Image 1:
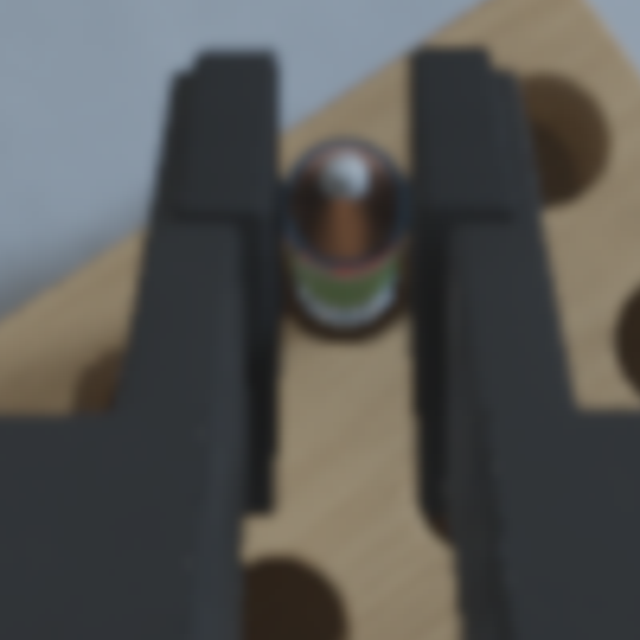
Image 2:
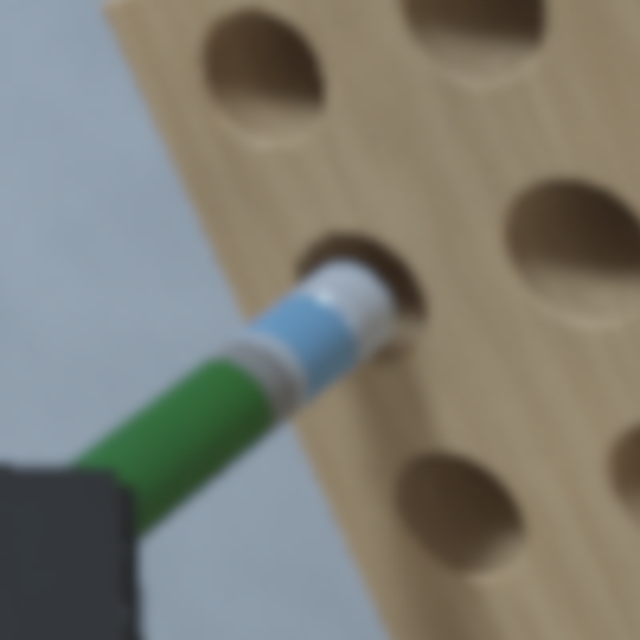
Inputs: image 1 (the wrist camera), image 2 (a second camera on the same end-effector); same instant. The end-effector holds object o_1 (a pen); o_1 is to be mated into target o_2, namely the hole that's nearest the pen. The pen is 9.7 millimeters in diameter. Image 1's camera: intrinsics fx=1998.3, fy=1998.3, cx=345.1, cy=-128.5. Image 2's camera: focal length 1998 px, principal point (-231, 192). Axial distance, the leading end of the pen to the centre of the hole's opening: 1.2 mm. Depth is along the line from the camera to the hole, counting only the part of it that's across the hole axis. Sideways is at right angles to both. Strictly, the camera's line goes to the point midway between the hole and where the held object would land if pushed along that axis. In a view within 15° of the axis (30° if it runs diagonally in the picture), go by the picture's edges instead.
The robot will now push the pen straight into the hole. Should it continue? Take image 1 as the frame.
Yes. It's lined up and straight, so guide it straight in.
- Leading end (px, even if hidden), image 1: (345, 277)
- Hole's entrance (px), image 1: (344, 275)
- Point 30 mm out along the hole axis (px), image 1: (344, 248)
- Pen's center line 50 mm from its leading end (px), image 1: (344, 227)
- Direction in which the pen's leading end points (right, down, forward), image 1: [0.00, 0.28, 0.96]
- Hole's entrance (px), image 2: (359, 298)
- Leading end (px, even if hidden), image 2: (356, 303)
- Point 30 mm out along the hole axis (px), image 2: (198, 425)
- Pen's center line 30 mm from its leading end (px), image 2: (194, 431)
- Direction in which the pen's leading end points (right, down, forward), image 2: [0.70, -0.37, 0.61]
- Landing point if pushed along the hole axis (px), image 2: (362, 299)
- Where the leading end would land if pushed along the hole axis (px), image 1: (345, 278)
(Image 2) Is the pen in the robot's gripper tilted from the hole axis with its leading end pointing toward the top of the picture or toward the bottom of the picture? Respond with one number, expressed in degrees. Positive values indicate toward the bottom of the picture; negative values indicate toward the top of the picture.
0
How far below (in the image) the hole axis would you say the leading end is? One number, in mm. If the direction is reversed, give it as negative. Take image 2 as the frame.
0.2
